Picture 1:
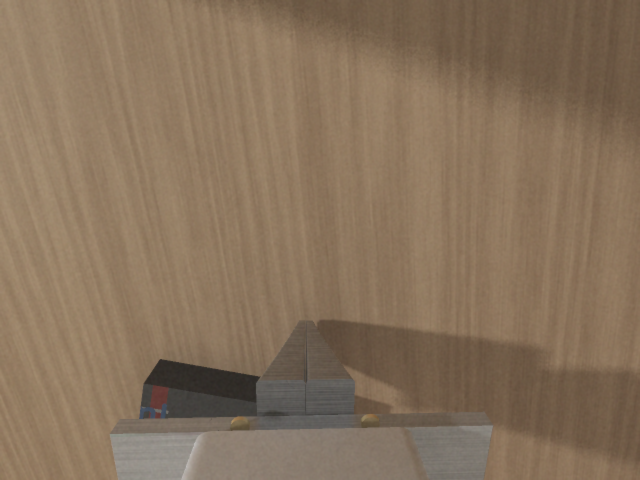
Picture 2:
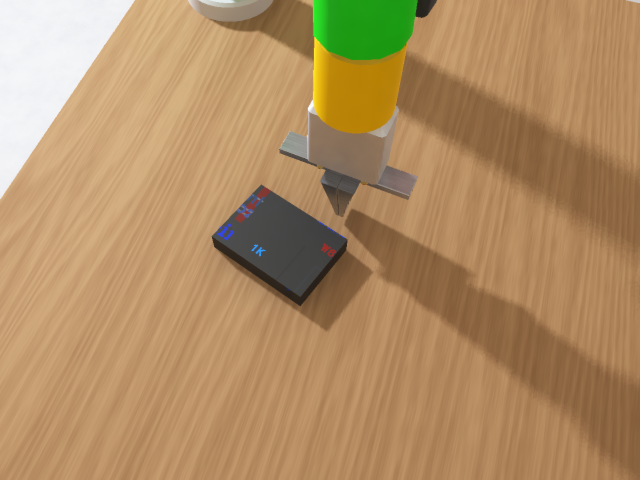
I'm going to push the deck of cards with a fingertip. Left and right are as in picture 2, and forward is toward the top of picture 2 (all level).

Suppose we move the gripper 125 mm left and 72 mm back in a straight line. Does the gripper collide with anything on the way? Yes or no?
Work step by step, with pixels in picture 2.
Path of the gripper's tip: (343, 208) to (176, 286)
Height above the table: 5 mm to 5 mm
After 18 mm, a finger hits the deck of cards at (313, 218).
Answer: Yes
